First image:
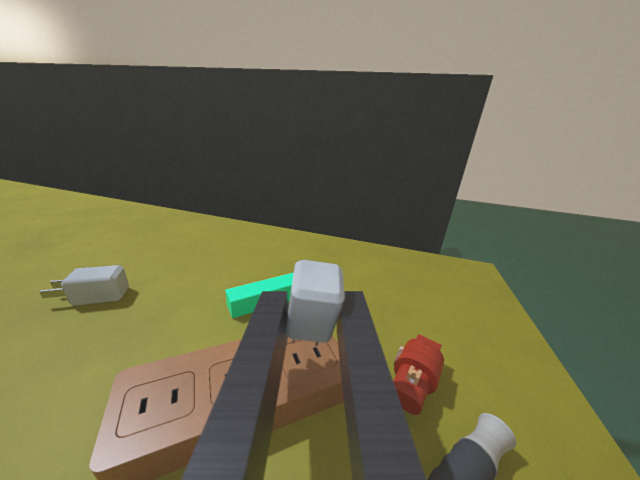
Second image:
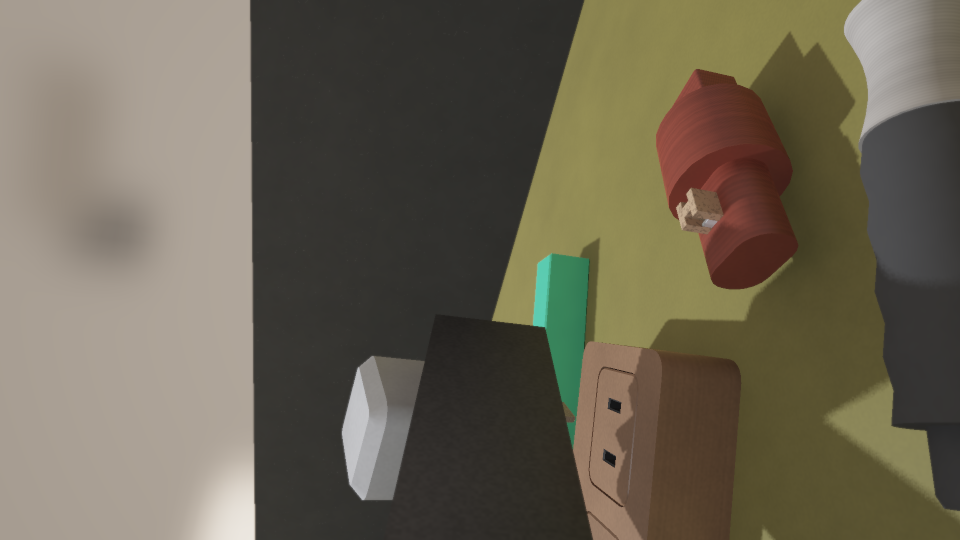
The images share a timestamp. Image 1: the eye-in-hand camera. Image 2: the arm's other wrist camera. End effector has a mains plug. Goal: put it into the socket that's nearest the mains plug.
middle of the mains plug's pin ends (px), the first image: (305, 339)
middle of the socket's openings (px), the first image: (306, 355)
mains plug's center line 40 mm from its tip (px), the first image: (316, 291)
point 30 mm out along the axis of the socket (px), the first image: (309, 314)
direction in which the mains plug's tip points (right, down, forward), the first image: [-0.16, 0.79, 0.60]
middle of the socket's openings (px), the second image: (611, 431)
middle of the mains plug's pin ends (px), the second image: (561, 434)
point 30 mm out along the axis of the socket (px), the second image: (492, 420)
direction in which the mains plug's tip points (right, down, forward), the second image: [0.90, 0.16, 0.39]
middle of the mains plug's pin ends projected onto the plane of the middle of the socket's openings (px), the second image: (611, 439)
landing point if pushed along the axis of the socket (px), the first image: (304, 356)
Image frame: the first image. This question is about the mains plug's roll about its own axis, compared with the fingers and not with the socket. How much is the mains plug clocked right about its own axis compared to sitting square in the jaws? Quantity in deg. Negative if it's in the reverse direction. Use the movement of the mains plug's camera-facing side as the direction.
-2
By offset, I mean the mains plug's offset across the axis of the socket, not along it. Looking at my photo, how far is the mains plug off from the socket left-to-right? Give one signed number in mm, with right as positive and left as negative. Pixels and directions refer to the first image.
-2 mm
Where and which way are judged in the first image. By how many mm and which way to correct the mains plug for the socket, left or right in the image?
2 mm right
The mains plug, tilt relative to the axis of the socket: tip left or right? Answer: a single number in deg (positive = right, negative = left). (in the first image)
-6
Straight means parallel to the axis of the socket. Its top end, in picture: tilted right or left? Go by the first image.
right
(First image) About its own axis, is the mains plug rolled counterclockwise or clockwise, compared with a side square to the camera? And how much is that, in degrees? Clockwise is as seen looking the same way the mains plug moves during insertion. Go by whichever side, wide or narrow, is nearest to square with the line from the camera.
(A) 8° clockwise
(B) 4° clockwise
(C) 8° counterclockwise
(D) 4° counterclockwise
C
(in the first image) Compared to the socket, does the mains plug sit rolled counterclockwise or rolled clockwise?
clockwise
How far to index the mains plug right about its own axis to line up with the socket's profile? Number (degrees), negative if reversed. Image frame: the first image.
24
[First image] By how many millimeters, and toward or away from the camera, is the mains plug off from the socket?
1 mm toward the camera.
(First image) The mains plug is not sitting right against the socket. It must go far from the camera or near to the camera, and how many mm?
Far from the camera, by 1 mm.
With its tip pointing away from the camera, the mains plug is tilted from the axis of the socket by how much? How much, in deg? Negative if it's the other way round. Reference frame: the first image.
12
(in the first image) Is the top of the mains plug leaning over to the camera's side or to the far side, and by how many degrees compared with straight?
To the camera's side, 12 degrees.
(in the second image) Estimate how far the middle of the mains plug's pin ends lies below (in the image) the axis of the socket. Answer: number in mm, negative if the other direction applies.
2
